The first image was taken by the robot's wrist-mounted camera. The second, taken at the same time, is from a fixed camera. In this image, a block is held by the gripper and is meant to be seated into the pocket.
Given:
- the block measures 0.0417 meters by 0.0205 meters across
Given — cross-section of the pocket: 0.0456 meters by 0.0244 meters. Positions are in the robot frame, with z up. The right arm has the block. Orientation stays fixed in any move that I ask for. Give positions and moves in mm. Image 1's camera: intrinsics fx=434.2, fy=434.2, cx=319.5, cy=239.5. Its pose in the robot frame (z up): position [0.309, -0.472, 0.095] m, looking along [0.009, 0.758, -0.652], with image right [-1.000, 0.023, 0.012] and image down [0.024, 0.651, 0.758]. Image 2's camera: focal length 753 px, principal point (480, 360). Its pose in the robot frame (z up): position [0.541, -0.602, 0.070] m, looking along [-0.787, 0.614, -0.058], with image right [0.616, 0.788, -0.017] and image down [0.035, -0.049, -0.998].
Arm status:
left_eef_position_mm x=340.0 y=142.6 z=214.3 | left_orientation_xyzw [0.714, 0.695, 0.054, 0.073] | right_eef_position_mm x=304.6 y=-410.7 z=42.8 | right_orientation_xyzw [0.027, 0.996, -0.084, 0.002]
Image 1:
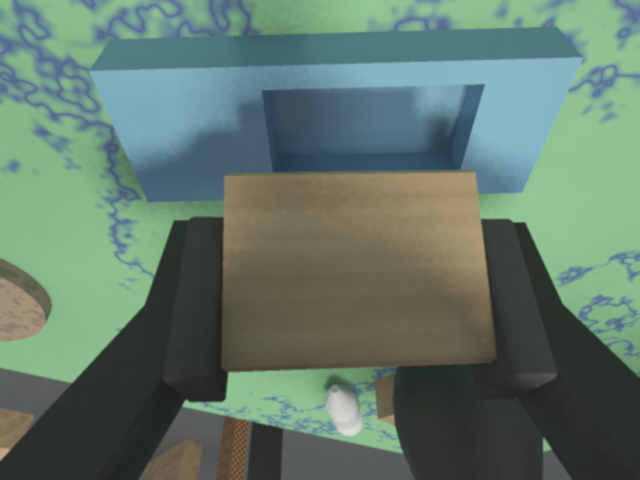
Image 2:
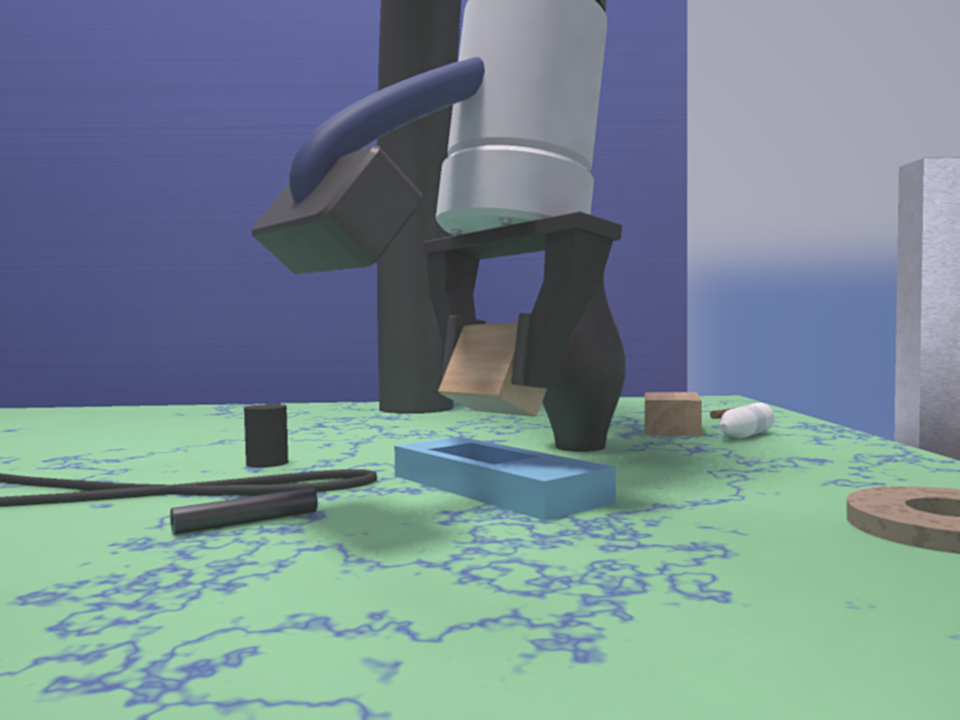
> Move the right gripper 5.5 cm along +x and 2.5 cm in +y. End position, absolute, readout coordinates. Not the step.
x=359.6 y=-385.7 z=42.8
